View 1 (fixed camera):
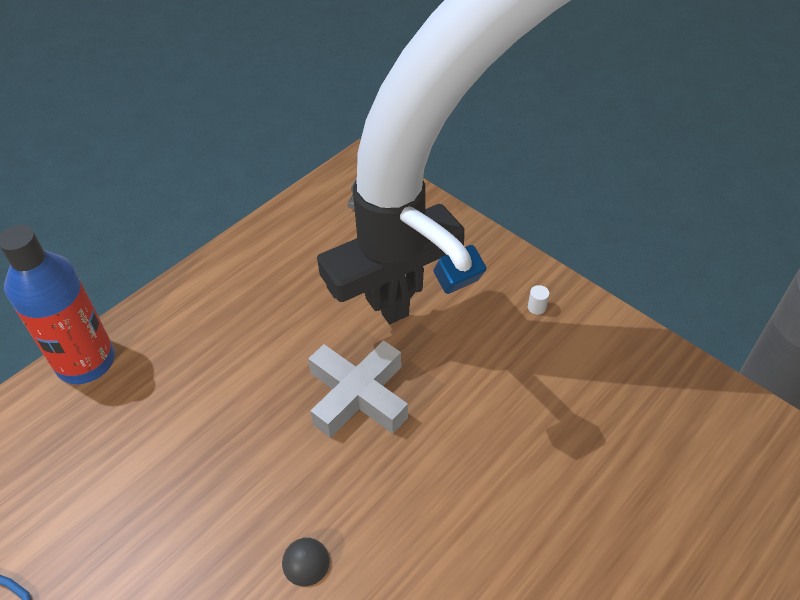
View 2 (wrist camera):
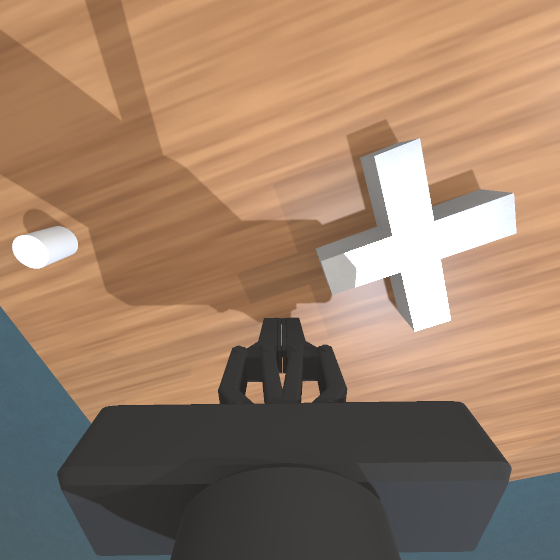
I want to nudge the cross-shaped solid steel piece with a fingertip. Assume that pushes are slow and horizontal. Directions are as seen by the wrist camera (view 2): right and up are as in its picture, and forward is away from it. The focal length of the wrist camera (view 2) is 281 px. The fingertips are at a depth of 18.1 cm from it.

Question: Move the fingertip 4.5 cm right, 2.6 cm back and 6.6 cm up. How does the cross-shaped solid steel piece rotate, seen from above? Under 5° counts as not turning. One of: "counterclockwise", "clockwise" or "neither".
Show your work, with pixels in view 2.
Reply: The push goes from [281, 328] to [364, 217].
In view 2, it goes mostly up.
The center of mass is at [407, 241].
The push's line passes left of the center of mass.
Pushing up, left of the center of mass, turns it clockwise.
Answer: clockwise

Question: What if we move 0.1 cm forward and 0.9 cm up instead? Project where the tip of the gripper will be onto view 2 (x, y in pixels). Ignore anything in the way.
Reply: [281, 313]
